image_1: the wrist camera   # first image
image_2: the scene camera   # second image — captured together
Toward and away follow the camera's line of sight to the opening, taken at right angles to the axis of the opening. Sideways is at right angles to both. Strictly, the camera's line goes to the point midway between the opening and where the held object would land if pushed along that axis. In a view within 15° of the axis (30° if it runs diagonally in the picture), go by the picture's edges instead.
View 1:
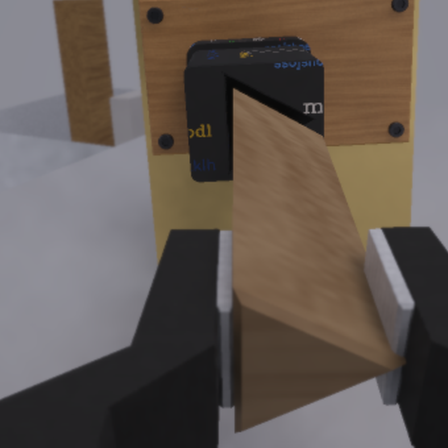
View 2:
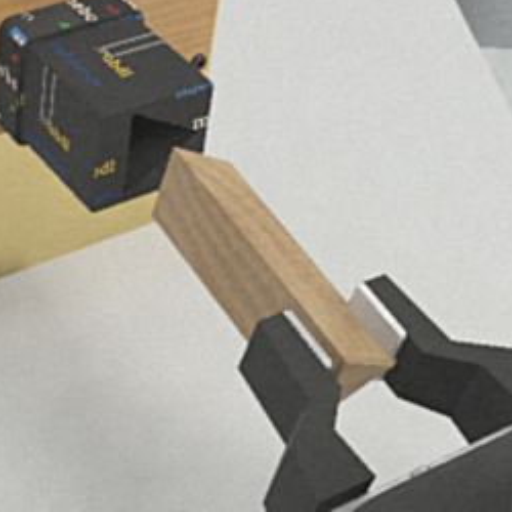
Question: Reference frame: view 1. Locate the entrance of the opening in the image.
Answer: (255, 122)
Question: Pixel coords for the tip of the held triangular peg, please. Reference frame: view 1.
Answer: (263, 134)
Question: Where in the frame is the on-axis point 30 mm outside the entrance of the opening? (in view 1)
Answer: (263, 158)
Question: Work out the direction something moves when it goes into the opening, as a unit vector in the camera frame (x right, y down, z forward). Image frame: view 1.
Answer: [-0.03, -0.25, 0.97]
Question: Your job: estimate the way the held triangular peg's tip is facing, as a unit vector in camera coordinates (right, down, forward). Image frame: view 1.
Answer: [-0.02, -0.41, 0.91]
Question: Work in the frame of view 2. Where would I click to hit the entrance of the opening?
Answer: (152, 148)
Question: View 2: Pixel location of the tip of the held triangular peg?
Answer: (183, 172)
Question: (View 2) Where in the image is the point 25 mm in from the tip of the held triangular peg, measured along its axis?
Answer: (239, 243)
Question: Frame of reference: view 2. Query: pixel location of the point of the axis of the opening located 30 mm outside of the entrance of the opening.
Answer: (223, 215)
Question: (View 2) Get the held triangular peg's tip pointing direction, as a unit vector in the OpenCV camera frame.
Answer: [-0.47, -0.62, 0.63]
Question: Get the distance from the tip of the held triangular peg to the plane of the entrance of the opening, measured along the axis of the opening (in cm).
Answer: 1.19 cm
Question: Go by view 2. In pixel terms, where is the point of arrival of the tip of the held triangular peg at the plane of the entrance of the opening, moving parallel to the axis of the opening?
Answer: (156, 147)
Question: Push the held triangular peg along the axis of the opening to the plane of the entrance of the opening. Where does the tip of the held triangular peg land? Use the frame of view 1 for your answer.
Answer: (260, 122)
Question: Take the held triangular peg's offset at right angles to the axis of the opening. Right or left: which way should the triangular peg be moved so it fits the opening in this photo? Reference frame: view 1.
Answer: left
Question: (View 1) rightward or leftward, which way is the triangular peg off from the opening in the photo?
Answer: rightward
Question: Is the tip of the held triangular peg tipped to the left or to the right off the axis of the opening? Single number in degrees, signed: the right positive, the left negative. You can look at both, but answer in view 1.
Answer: 1
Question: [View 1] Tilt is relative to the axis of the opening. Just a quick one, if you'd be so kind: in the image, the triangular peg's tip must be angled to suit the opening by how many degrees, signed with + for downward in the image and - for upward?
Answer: +9°
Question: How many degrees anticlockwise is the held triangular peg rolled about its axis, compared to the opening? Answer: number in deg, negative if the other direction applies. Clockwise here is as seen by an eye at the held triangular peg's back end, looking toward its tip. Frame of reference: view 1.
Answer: -2
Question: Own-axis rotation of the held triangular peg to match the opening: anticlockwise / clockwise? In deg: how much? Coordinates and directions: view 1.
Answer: Anticlockwise, 2°
